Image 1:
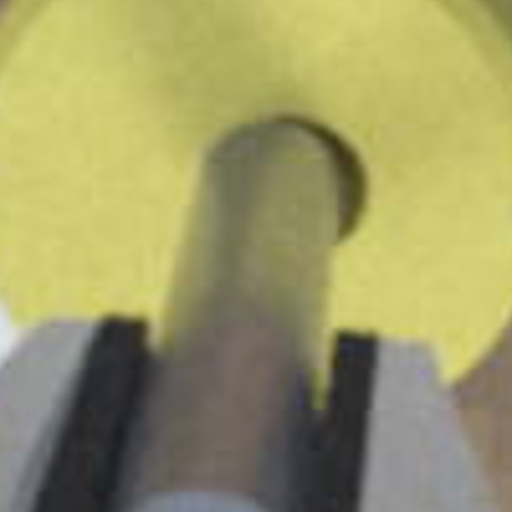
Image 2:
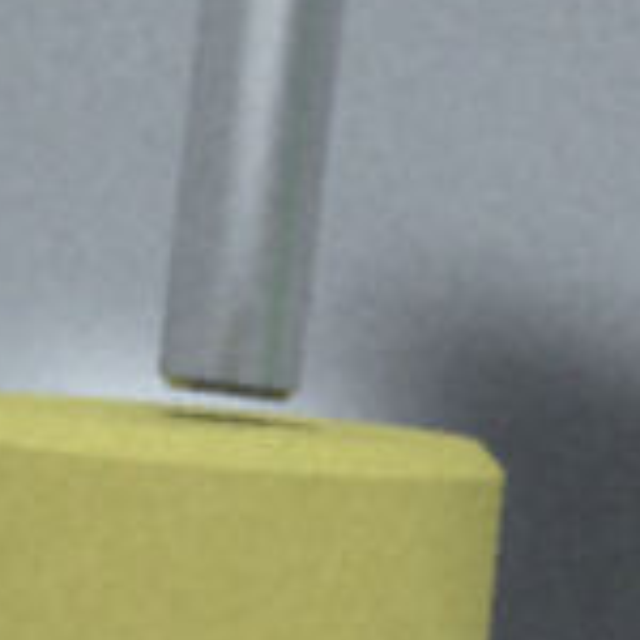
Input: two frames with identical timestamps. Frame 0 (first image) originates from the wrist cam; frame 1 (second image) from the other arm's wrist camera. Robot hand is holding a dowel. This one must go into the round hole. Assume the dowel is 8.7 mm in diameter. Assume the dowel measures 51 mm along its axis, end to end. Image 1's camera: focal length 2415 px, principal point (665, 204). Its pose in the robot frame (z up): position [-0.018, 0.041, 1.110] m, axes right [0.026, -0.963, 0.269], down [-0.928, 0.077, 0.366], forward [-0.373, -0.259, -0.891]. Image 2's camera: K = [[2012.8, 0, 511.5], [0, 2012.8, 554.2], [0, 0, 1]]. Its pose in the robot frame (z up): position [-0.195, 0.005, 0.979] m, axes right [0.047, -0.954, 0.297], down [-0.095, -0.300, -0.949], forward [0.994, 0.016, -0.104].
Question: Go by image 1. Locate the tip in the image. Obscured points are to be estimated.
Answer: (269, 182)
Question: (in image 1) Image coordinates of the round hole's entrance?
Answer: (290, 189)
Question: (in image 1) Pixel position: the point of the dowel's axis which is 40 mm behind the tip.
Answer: (218, 472)
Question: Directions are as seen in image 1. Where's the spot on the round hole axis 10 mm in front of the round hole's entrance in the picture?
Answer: (277, 252)
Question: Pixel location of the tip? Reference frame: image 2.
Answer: (227, 395)
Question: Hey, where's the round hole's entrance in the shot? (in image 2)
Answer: (240, 420)
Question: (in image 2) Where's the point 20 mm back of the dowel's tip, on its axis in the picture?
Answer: (265, 66)
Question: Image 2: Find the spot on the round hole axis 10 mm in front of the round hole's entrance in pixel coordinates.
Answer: (254, 254)
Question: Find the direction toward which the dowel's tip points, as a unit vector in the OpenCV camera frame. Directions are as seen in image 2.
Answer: [-0.12, 0.99, 0.07]
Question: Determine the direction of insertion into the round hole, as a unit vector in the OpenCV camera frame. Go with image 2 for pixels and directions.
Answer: [-0.10, 0.99, 0.10]
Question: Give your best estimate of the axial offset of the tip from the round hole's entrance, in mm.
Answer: 1 mm
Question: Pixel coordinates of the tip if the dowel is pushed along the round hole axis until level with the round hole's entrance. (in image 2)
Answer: (225, 418)
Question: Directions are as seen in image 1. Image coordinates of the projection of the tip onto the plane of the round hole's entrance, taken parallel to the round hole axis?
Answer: (271, 174)
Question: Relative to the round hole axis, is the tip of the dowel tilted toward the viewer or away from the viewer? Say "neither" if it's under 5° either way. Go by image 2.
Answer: neither
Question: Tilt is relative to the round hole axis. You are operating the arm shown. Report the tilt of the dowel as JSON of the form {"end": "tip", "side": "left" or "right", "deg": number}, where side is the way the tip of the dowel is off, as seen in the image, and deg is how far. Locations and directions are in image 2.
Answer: {"end": "tip", "side": "left", "deg": 2}
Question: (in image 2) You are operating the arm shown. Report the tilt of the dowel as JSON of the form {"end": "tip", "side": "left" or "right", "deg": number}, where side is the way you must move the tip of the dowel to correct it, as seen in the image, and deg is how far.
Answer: {"end": "tip", "side": "right", "deg": 2}
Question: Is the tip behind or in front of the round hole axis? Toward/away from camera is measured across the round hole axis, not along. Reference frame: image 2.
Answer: behind
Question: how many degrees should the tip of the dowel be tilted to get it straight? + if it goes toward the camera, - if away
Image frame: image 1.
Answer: +2°
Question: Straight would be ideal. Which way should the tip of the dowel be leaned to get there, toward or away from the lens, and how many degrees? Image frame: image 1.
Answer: Toward the lens, 2°
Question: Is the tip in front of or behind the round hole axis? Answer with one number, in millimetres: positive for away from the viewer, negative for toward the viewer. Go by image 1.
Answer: -1
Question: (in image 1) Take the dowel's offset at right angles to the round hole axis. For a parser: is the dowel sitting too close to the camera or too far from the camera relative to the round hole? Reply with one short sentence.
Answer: It is too close to the camera.
